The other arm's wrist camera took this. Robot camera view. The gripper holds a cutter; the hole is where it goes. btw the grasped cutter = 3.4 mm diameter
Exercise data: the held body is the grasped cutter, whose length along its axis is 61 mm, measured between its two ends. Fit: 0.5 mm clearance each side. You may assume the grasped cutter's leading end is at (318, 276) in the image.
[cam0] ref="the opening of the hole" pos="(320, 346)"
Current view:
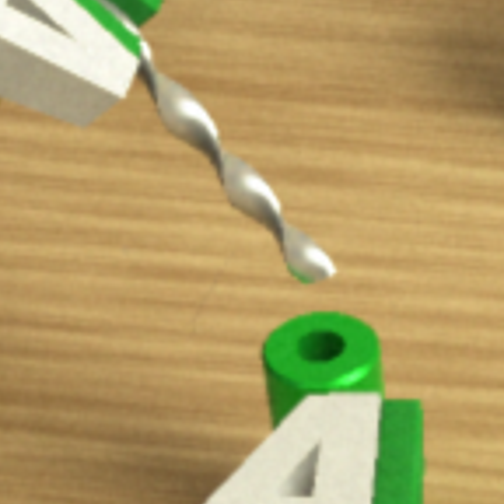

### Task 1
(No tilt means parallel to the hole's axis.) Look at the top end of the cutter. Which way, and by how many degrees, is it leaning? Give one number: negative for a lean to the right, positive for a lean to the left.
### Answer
+29°

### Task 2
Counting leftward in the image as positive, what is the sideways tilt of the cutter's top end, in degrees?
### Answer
29°

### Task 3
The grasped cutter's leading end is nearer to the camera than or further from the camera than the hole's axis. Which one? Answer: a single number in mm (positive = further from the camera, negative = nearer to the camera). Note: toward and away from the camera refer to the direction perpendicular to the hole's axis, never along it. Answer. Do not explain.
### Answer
1.5

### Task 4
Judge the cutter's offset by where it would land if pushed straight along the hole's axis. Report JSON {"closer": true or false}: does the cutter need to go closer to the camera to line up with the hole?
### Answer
{"closer": true}
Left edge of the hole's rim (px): (295, 349)
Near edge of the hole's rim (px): (322, 362)
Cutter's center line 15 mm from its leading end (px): (212, 151)
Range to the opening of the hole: 18.0 cm
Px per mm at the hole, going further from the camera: 7.3

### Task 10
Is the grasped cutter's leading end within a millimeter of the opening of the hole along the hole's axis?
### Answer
No
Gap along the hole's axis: 6.5 mm
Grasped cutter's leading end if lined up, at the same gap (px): (313, 287)
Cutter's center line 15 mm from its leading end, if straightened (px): (300, 127)
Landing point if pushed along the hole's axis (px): (325, 335)
